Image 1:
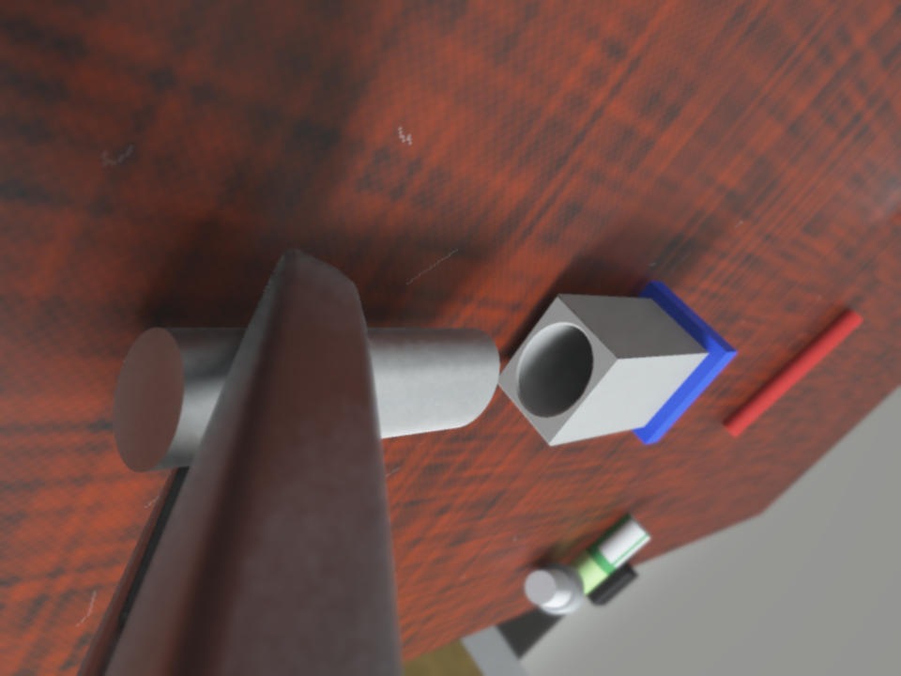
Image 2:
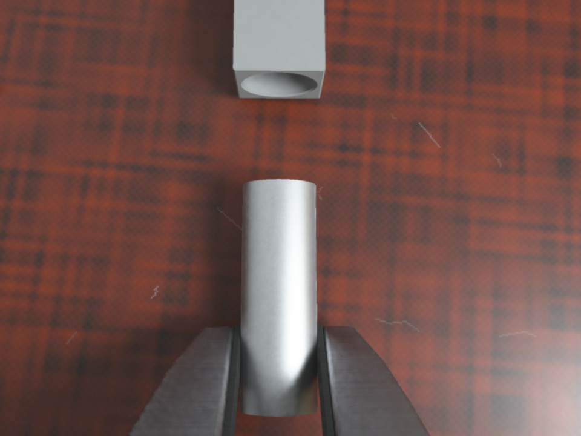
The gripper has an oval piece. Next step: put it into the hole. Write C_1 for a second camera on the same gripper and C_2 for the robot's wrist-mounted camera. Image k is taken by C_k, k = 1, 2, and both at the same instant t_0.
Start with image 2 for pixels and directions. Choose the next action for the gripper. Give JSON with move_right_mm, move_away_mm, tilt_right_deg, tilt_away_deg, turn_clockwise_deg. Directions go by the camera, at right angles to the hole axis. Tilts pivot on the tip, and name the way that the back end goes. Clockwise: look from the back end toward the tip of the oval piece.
{"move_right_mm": 0.0, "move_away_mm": 0.2, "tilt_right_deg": 0, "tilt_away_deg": 0, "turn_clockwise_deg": 0}
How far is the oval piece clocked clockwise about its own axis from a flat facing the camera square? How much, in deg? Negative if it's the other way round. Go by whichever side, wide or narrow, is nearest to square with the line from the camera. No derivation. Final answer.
0
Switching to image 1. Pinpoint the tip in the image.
(460, 378)
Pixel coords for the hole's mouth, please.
(553, 370)
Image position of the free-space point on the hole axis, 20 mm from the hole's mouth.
(490, 375)
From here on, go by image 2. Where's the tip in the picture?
(279, 185)
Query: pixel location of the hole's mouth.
(279, 85)
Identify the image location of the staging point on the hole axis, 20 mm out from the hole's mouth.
(279, 155)
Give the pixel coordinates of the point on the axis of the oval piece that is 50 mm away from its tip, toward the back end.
(278, 381)
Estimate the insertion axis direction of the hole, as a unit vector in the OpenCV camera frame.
[0.00, -0.98, 0.18]
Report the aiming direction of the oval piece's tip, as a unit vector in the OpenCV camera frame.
[0.00, -0.99, 0.17]
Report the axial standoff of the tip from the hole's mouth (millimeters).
28.4 mm
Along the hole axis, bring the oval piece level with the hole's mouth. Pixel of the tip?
(279, 85)
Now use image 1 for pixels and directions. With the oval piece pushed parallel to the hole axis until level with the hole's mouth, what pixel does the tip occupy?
(553, 370)
